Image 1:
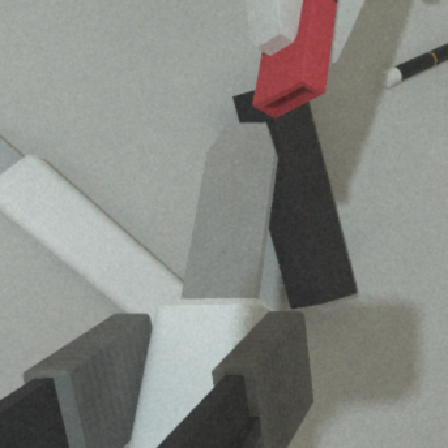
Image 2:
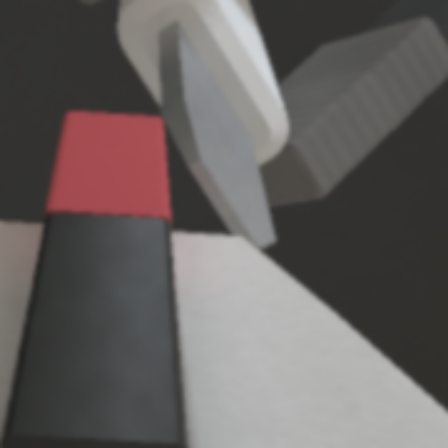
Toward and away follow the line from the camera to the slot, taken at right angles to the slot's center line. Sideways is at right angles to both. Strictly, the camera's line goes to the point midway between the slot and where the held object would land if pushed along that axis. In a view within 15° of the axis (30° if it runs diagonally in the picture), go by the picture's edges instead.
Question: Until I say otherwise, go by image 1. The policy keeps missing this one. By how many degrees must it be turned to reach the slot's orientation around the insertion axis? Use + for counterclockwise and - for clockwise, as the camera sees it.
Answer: 36.3°

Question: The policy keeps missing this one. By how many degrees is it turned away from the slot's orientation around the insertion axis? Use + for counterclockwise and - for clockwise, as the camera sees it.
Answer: -36.3°

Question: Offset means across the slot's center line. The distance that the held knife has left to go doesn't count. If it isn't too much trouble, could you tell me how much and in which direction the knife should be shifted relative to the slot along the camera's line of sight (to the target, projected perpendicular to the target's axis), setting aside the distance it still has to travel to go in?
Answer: 4.8 mm away from the camera

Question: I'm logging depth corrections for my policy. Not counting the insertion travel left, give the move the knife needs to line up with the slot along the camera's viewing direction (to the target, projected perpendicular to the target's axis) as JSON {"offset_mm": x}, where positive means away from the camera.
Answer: {"offset_mm": 4.8}

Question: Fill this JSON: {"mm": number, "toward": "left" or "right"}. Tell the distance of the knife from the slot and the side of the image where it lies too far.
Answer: {"mm": 7.7, "toward": "left"}

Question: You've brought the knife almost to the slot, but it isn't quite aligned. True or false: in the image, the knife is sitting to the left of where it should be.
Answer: True

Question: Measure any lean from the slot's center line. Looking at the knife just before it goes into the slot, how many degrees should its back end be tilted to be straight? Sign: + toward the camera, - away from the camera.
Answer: -2.1°

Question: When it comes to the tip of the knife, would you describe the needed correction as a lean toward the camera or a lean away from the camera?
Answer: Toward
